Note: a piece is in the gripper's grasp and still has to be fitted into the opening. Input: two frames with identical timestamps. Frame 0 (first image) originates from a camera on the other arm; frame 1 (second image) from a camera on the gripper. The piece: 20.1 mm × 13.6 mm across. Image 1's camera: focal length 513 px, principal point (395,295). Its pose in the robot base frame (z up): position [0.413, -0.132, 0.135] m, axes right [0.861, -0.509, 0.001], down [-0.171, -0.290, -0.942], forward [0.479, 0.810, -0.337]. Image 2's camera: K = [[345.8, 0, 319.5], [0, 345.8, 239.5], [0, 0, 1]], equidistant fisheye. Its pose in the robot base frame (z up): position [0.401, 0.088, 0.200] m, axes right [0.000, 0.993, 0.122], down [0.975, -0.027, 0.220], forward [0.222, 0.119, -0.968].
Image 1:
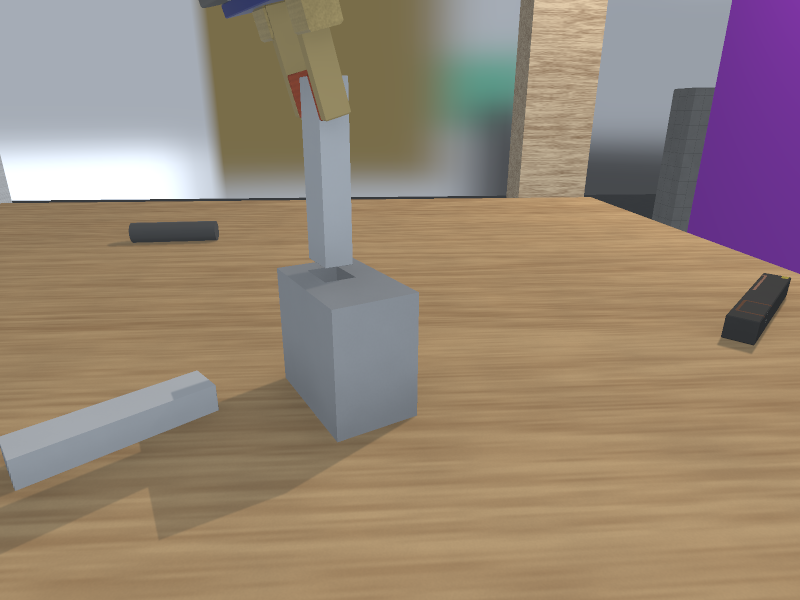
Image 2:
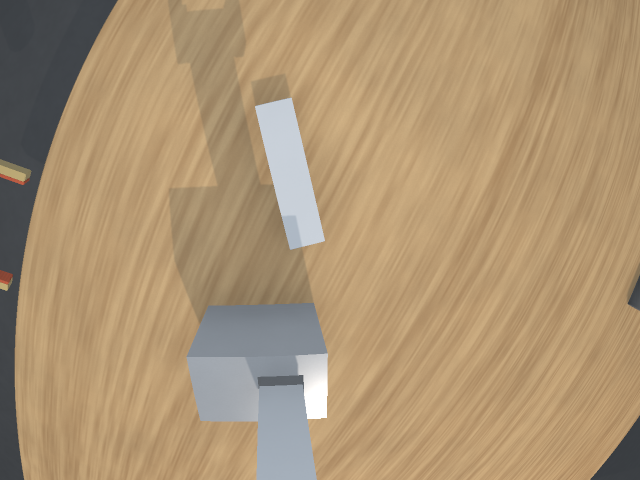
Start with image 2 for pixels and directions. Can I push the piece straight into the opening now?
Yes. It's lined up and straight, so guide it straight in.
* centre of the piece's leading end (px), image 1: (330,261)
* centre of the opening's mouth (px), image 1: (331,273)
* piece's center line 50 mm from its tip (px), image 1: (326,152)
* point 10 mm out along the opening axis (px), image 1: (330,253)
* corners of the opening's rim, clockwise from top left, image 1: (307,270), (336,265), (355,277), (325,282)
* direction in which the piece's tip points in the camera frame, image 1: [0.00, 0.94, 0.33]
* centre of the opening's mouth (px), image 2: (281,388)
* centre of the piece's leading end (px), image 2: (281,396)
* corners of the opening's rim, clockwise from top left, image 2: (257,376), (303,374), (304,399), (260,401)
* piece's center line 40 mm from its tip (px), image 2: (285,458)
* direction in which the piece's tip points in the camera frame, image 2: [-0.12, -0.22, 0.97]
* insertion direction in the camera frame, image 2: [-0.12, -0.22, 0.97]
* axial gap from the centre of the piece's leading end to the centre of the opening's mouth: 6.1 mm
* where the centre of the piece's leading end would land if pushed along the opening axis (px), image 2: (281,388)
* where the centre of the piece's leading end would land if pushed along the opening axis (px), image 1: (331,273)

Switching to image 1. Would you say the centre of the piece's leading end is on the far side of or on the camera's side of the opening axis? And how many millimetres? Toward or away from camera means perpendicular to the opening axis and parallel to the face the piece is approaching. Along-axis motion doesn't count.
0.0 mm

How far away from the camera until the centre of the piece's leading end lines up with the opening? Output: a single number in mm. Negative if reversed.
0.0

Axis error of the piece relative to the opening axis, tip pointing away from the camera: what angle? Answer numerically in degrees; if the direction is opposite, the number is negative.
0

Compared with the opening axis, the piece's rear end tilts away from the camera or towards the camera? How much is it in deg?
0°
